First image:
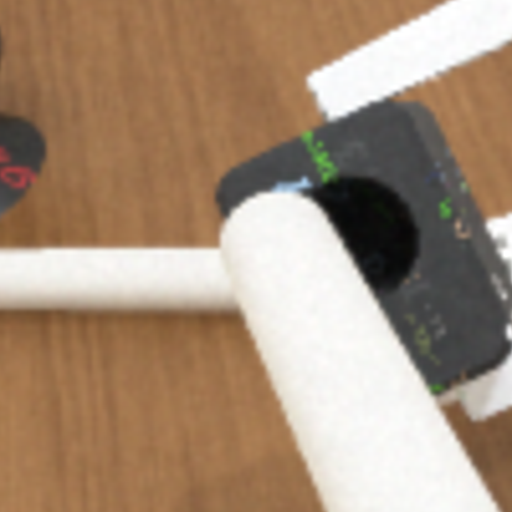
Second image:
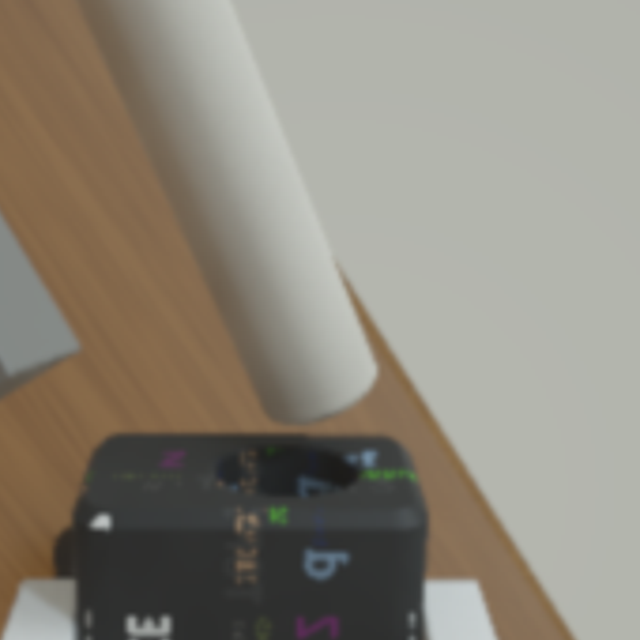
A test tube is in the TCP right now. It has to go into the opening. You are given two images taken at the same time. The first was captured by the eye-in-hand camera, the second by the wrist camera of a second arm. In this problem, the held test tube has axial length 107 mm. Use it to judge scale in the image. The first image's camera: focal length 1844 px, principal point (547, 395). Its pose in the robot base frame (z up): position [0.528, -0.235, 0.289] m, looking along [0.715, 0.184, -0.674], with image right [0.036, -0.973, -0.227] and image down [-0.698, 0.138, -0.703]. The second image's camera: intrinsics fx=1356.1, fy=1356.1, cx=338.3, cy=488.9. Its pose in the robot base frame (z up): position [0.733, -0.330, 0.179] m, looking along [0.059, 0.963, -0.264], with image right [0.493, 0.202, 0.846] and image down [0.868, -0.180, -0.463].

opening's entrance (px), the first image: (352, 242)
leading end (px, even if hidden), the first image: (275, 242)
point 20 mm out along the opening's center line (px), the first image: (339, 253)
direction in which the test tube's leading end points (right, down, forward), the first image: [-0.30, -0.43, 0.85]
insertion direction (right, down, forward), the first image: [-0.01, -0.16, 0.99]
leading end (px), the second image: (322, 395)
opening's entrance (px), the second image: (287, 468)
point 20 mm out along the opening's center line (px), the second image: (289, 319)
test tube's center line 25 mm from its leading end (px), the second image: (251, 230)
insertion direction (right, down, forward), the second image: [-0.03, 0.93, 0.36]
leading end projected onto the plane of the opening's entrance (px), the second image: (320, 445)
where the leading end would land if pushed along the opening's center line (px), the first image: (282, 239)

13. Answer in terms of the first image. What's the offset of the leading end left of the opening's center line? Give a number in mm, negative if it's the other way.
10.4

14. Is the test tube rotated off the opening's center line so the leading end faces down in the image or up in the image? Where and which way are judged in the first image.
up

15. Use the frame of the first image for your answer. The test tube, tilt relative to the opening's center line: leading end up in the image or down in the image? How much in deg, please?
up, 17°

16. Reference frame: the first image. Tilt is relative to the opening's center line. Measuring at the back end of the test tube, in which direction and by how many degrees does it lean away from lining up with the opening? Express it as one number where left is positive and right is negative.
-17°

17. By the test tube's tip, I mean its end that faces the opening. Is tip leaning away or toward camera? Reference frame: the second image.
away

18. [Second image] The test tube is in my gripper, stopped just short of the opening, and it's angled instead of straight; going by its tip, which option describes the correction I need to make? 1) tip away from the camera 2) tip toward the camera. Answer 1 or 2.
2
